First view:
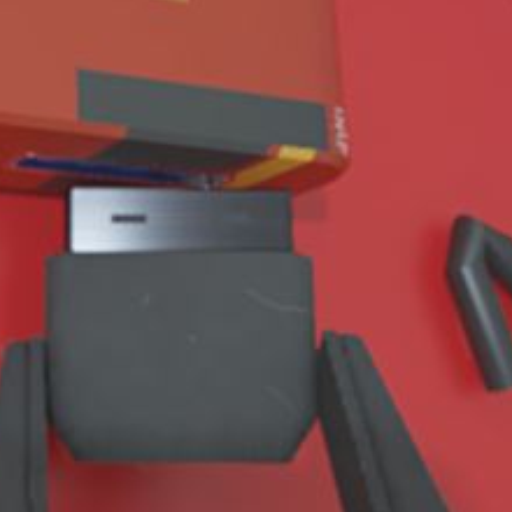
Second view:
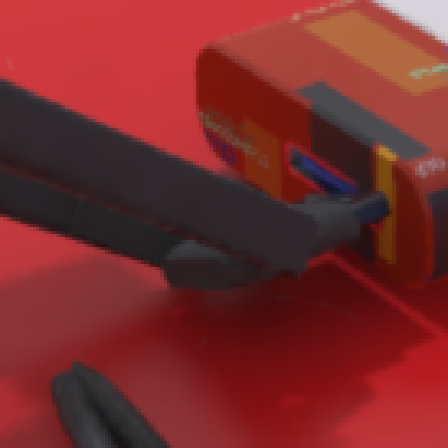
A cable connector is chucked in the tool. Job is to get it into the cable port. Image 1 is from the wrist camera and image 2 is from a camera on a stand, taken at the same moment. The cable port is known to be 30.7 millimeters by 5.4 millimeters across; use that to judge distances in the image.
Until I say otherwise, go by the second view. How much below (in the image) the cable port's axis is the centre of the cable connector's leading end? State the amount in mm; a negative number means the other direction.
5
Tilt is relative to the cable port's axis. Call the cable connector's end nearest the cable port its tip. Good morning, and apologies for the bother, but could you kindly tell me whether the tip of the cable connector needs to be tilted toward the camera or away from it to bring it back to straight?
Away
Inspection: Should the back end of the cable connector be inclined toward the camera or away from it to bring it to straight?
The back end should be inclined 1.9° toward the camera.
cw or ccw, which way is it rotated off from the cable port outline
ccw
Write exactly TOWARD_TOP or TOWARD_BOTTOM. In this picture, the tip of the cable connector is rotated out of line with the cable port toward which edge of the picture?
TOWARD_TOP
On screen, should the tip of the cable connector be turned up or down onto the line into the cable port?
down
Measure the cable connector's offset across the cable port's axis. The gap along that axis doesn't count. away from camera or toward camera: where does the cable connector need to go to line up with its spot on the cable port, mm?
away from camera, 7 mm
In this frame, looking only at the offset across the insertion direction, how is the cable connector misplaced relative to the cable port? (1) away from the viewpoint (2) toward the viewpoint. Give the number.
2
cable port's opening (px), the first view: (123, 172)
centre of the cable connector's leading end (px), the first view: (176, 191)
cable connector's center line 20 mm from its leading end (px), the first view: (179, 341)
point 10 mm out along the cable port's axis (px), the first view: (126, 246)
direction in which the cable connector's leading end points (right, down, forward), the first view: [0.01, -0.98, 0.18]
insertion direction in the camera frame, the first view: [-0.02, -0.97, 0.24]
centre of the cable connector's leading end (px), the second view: (350, 204)
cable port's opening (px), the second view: (333, 184)
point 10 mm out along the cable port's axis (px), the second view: (291, 200)
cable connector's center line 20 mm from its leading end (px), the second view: (264, 243)
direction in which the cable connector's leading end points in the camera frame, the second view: [0.73, -0.37, 0.57]
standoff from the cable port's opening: 2 mm
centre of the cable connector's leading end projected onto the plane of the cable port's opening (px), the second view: (358, 201)
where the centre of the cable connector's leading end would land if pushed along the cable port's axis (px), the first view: (175, 178)
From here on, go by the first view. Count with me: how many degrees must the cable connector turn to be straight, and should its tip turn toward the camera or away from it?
3.6 degrees, away from the camera.
